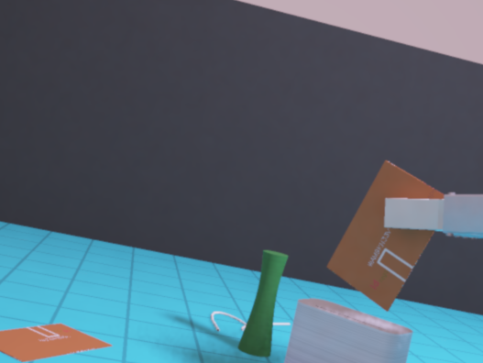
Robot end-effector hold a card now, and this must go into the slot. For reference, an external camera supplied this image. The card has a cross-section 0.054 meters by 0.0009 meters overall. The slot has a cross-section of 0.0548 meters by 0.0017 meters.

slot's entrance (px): (349, 317)
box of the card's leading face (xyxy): [327, 268, 386, 310]
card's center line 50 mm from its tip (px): (391, 225)
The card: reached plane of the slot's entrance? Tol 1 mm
no
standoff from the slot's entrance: 20.0 mm
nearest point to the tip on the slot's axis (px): (356, 288)
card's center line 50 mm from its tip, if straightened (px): (371, 217)
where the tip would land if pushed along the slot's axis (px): (349, 317)
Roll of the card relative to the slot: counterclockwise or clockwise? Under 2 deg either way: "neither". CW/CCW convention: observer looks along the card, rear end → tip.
neither
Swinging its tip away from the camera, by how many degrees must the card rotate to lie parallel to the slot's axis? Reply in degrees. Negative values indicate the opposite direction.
-8
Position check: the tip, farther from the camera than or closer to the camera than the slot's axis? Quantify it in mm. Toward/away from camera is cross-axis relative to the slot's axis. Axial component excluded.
Unclear from this view: probably between 9.0 mm closer and 7.0 mm farther. A closer look or another angle would help.
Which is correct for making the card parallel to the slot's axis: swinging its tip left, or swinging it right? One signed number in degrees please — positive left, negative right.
-16
